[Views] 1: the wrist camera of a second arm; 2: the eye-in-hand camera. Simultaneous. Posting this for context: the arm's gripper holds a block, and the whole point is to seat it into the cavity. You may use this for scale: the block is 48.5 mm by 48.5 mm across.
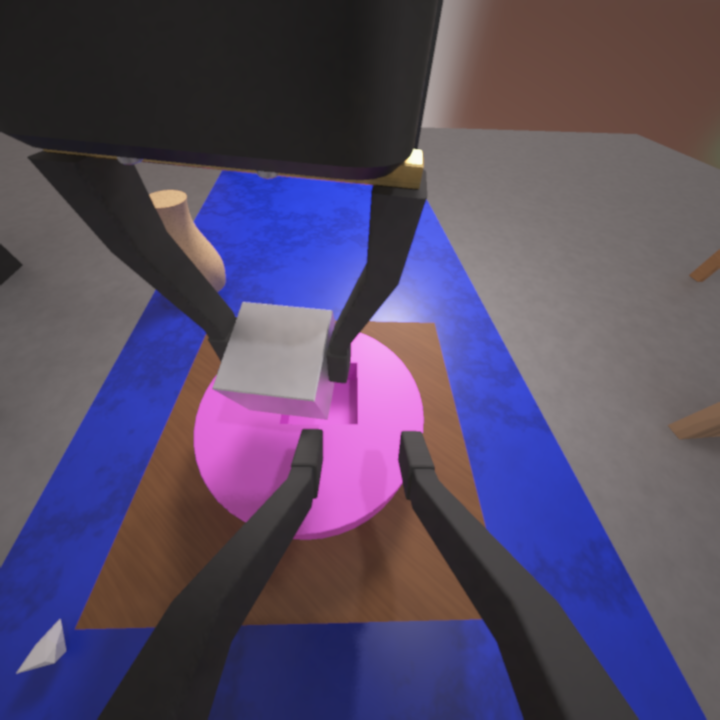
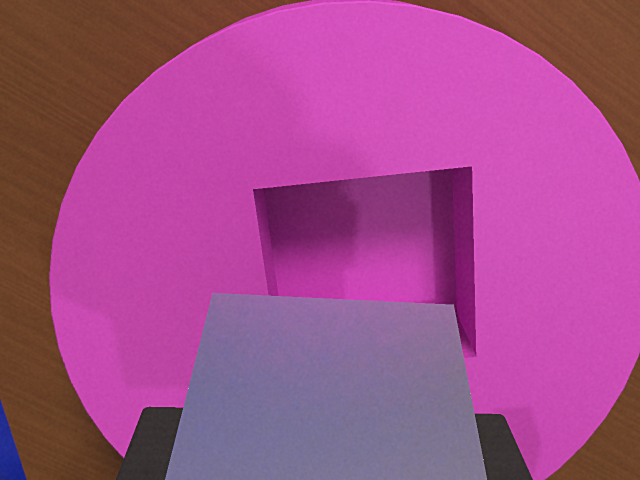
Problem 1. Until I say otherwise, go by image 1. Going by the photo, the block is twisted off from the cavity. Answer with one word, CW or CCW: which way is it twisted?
CW

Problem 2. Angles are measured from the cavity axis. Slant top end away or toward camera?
away

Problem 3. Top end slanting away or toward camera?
toward

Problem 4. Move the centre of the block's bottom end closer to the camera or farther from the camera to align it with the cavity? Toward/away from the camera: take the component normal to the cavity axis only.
farther

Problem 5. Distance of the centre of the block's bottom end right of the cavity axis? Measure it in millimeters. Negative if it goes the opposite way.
-14.8

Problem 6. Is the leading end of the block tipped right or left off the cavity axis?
right

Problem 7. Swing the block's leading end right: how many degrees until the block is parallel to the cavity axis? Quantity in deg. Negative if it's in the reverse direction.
-8
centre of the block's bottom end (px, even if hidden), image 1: x=297, y=377
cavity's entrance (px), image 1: x=321, y=390
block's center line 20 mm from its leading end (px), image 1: x=288, y=366
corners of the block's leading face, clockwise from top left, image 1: x=270, y=341, x=339, y=348, x=327, y=419, x=251, y=409
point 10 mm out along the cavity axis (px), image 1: x=320, y=383
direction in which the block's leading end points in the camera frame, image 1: [0.03, 0.39, 0.92]
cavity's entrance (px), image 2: x=370, y=277
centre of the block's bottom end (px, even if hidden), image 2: x=328, y=379
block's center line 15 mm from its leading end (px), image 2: x=326, y=434
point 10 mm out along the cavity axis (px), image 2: x=374, y=294
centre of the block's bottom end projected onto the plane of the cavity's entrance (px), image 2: x=324, y=314
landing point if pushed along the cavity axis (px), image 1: x=303, y=401
